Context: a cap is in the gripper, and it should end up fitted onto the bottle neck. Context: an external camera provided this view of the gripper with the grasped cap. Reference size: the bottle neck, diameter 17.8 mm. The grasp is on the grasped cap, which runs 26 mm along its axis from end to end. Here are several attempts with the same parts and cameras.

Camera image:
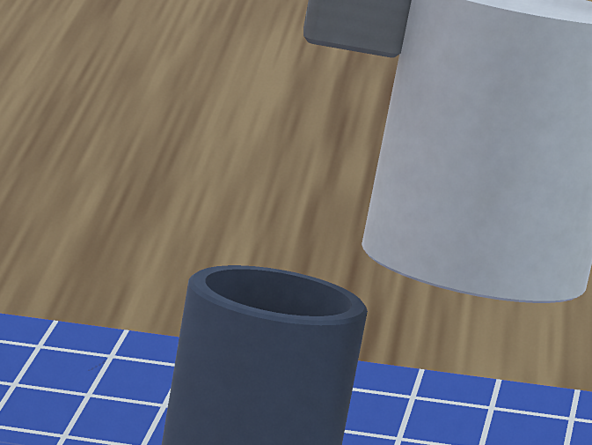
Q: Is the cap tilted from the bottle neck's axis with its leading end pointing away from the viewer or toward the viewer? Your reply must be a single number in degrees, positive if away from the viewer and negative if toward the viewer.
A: -0.3
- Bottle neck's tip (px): (278, 292)
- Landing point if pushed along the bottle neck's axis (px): (461, 324)
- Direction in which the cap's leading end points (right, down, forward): [-0.16, 0.95, 0.28]

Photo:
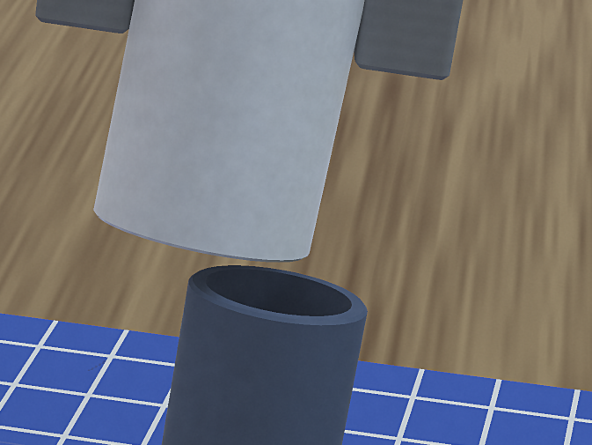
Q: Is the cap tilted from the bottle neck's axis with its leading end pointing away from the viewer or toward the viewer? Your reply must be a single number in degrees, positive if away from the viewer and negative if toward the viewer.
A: -4.3
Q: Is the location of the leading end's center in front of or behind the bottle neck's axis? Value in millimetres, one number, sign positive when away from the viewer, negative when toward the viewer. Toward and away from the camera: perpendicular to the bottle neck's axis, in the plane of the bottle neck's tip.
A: 3.9
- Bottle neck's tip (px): (278, 292)
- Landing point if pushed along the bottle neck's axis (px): (195, 267)
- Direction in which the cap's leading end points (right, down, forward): [-0.20, 0.96, 0.22]

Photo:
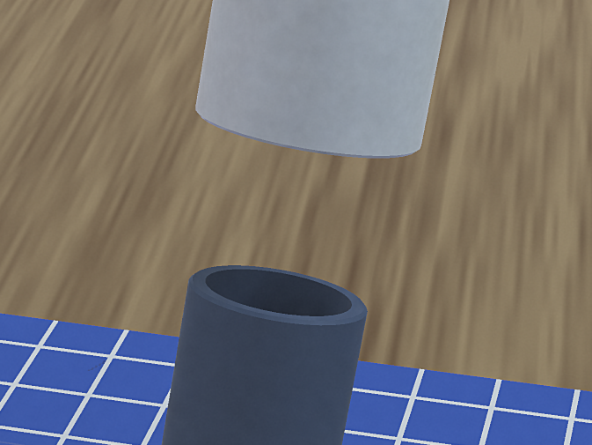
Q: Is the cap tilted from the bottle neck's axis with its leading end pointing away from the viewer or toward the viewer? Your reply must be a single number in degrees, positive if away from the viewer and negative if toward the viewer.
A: 0.0
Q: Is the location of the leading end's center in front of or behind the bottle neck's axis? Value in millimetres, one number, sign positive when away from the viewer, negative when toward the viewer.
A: 0.0
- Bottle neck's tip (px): (278, 292)
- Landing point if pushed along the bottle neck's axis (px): (278, 292)
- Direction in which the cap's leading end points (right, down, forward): [-0.15, 0.95, 0.29]

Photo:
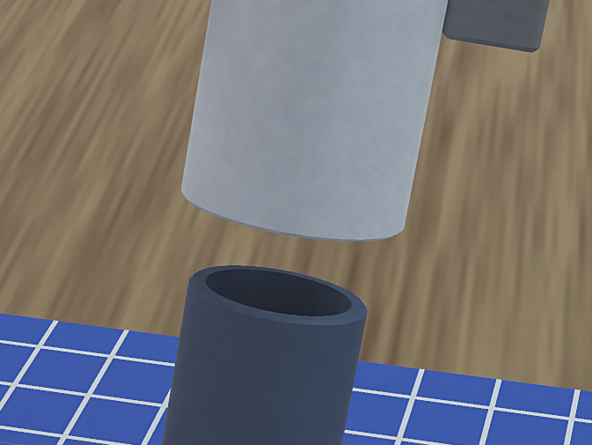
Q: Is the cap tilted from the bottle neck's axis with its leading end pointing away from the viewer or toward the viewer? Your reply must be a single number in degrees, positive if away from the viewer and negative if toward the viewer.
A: 0.0
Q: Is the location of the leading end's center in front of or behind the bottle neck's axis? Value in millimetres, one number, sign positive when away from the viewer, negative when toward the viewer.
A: 0.1
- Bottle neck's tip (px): (278, 292)
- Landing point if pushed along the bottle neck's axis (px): (277, 291)
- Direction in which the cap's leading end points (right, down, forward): [-0.15, 0.95, 0.29]

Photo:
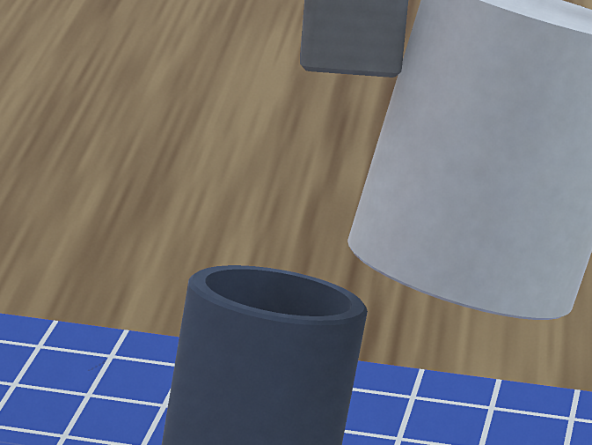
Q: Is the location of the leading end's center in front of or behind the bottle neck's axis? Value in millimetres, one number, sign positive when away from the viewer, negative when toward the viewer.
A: -5.0
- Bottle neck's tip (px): (278, 292)
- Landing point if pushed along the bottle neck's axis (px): (445, 338)
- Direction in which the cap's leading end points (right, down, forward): [-0.26, 0.92, 0.29]

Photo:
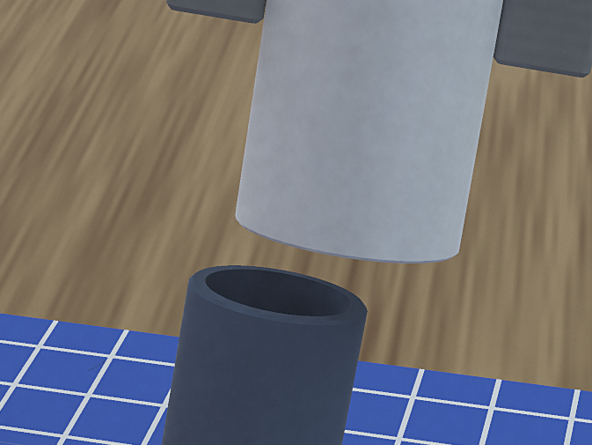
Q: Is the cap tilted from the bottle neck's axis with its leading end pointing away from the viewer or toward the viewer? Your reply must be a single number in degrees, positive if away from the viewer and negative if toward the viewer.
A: -2.1
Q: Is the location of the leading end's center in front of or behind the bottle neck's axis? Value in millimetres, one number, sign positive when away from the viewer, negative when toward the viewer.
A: -0.1
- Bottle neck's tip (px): (278, 292)
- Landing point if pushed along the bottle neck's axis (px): (333, 302)
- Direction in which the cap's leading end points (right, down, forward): [-0.14, 0.96, 0.25]
